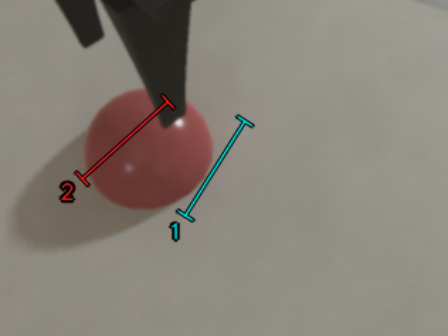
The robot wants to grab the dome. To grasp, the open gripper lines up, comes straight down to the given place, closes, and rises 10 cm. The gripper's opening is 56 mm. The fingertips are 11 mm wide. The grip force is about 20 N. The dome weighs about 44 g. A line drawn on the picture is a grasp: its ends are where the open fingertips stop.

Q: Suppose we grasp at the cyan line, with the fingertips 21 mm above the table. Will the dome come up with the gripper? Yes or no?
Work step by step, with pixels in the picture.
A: Open fingertips: [185, 215] and [244, 121]
Way in: clear.
Between the pads: nothing. They close 10 mm to the side of it.
Answer: No
